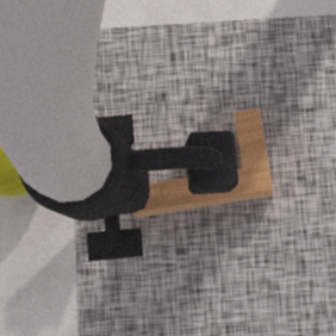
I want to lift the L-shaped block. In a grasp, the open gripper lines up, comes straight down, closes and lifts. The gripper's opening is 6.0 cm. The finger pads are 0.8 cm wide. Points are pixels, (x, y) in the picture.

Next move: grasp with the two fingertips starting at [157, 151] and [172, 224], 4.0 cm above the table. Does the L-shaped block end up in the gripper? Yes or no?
No
